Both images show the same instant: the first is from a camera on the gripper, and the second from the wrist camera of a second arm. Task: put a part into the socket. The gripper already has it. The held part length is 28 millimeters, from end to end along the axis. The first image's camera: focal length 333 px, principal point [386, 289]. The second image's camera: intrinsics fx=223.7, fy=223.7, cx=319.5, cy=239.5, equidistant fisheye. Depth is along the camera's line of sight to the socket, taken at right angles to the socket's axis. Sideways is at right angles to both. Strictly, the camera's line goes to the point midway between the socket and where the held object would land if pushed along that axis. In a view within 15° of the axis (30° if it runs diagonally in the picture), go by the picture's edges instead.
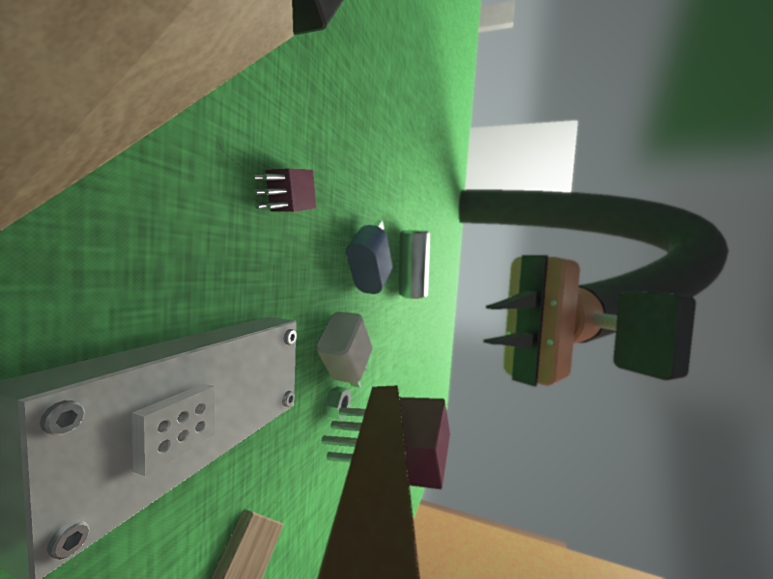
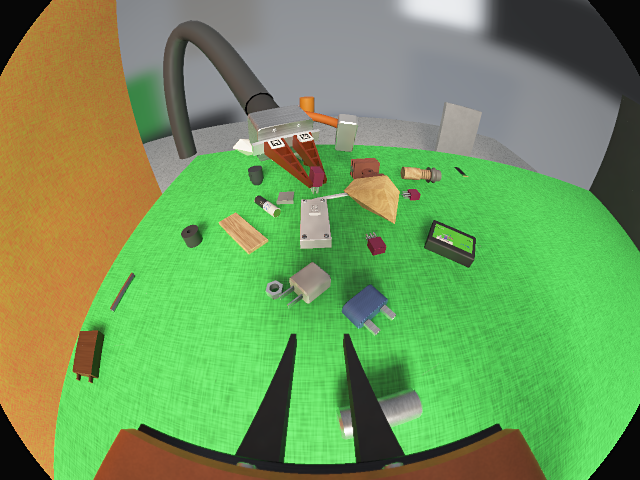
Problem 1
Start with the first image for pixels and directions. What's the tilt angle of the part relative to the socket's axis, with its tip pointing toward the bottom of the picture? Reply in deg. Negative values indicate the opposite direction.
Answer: 8

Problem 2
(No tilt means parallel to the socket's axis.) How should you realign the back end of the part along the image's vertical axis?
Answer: Tilt it down

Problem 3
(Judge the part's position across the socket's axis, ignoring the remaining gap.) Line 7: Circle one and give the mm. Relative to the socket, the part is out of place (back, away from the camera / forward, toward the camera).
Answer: Back, away from the camera, 11.5 mm

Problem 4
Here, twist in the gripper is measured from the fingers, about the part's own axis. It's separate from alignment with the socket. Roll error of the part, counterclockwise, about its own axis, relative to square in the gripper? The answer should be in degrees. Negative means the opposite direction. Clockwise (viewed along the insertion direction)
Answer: -12

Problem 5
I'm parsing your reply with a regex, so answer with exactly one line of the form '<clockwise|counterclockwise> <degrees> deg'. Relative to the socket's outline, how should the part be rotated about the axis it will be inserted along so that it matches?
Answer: clockwise 16 deg

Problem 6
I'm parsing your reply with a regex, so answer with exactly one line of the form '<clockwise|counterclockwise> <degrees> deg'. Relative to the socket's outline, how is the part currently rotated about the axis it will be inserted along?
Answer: counterclockwise 16 deg

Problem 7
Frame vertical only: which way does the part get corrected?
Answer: Toward the bottom

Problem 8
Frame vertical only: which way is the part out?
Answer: Toward the top

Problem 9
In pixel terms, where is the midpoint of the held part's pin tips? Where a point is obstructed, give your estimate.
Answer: [334, 432]

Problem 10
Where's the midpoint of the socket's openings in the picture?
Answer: [183, 426]

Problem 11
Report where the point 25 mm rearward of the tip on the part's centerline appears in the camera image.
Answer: [429, 439]

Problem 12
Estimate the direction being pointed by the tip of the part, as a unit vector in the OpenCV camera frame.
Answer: [-0.94, 0.07, 0.32]

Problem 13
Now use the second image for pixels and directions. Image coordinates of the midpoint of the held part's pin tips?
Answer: [313, 190]

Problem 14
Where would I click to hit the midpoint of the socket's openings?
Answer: [314, 208]

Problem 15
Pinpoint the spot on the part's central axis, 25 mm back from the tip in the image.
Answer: [316, 172]

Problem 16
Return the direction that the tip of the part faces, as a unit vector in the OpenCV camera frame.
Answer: [-0.15, 0.70, 0.70]

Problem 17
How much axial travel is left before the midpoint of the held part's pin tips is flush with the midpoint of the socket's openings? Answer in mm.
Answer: 35.8 mm

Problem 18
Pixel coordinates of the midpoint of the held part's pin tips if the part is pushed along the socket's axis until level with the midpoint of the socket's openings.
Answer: [314, 214]

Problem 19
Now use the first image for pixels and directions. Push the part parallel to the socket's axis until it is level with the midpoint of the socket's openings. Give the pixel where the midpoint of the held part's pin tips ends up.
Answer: [226, 405]
